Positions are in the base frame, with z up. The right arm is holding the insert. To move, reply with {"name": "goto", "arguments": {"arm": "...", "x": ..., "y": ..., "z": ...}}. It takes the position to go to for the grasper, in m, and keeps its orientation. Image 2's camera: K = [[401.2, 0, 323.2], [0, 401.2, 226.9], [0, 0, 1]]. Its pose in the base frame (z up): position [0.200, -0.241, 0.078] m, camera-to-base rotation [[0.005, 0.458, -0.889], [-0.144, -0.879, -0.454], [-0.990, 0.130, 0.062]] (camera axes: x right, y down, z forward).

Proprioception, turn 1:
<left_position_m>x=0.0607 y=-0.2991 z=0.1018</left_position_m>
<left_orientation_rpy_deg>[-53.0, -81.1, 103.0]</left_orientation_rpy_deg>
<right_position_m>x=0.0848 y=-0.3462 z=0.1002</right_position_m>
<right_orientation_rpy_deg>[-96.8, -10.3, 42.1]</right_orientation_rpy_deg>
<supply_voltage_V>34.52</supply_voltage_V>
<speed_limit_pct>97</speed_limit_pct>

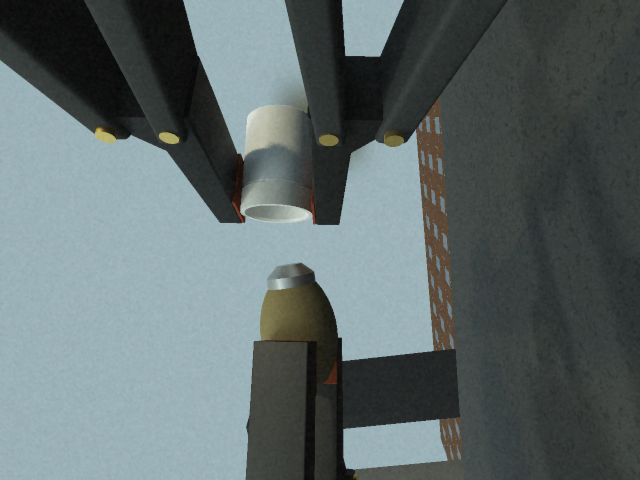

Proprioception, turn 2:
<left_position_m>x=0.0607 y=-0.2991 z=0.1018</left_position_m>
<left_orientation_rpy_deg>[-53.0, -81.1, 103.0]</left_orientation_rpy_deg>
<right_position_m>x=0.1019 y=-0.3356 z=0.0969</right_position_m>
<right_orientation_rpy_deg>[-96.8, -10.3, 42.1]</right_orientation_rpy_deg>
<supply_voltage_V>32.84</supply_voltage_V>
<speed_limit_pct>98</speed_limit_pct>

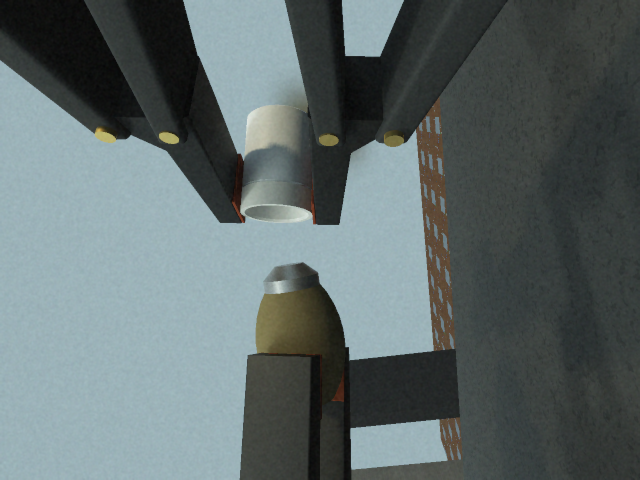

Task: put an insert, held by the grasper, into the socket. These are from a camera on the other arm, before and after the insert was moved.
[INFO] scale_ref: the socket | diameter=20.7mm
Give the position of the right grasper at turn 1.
x=0.0848 y=-0.3462 z=0.1002

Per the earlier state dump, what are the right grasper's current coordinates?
x=0.1019 y=-0.3356 z=0.0969
